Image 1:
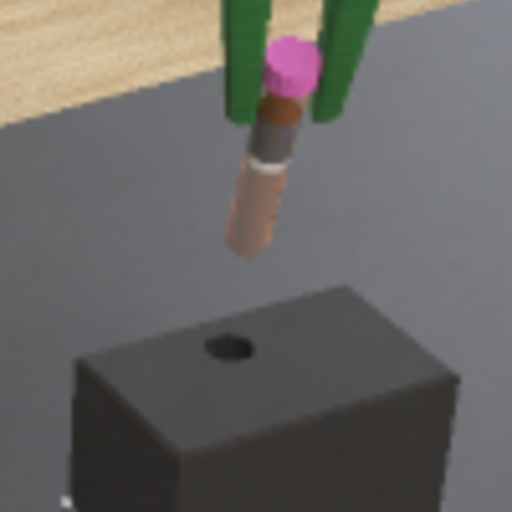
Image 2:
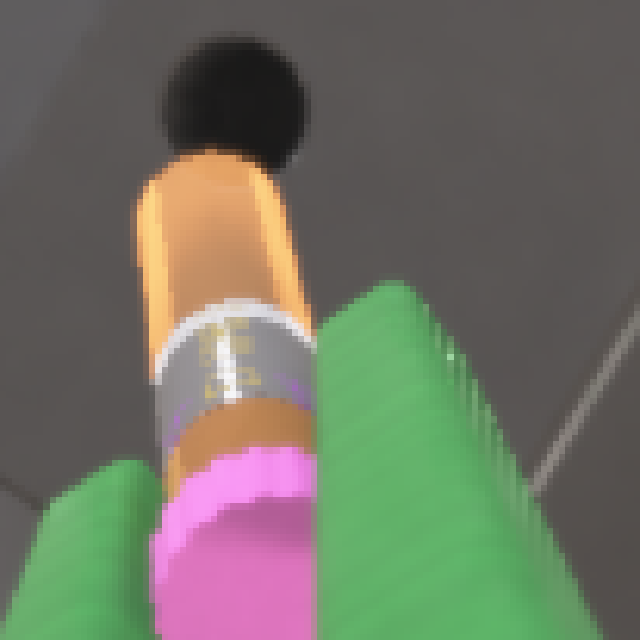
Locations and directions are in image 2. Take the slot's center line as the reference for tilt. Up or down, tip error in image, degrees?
Up 15°
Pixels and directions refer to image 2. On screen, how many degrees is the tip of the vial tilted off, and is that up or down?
15°, up
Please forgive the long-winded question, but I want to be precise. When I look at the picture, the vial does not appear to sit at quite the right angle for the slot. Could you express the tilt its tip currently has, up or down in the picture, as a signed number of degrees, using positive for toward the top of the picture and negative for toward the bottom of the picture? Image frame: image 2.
+15°
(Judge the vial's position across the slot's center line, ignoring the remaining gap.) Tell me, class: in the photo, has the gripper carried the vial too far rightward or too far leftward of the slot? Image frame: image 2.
It has carried it too far rightward.
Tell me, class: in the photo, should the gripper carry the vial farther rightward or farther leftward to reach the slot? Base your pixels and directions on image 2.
It should carry it farther leftward.
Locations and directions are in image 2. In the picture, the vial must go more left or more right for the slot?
More left
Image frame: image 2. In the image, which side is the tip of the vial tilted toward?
Left
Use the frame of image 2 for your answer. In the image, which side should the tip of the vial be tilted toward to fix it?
Right
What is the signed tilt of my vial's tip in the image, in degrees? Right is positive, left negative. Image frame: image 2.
-13°
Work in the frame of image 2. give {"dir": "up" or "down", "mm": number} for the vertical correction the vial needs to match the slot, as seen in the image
{"dir": "up", "mm": 6}
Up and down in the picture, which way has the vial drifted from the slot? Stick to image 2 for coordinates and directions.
Down
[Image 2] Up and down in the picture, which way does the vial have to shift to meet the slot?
Up
